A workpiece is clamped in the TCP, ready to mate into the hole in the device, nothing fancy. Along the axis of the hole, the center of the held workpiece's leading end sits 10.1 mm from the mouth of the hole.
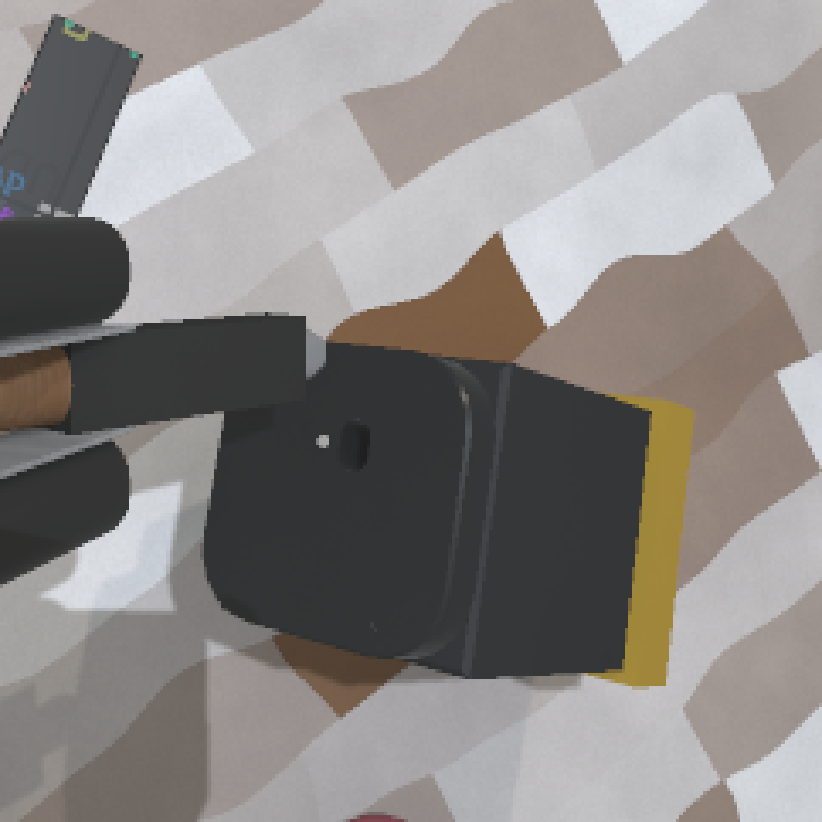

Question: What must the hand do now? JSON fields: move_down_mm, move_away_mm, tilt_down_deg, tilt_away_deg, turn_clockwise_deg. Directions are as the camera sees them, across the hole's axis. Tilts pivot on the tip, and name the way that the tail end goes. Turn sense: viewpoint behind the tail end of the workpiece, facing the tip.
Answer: {"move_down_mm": 12.4, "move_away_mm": -3.1, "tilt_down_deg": -15, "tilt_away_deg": -5, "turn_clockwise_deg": 0}
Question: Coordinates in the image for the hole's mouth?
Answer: (354,446)
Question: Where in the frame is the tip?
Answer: (318,352)
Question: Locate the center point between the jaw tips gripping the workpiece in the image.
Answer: (93,375)
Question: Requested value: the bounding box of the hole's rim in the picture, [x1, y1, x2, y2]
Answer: [338, 420, 370, 472]
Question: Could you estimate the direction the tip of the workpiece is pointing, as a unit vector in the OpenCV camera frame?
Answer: [0.72, 0.00, 0.70]
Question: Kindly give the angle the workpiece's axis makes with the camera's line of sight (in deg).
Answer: 43°
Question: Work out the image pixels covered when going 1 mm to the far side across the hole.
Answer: 5.5
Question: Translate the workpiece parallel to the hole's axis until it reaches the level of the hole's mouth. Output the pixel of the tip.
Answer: (355,362)
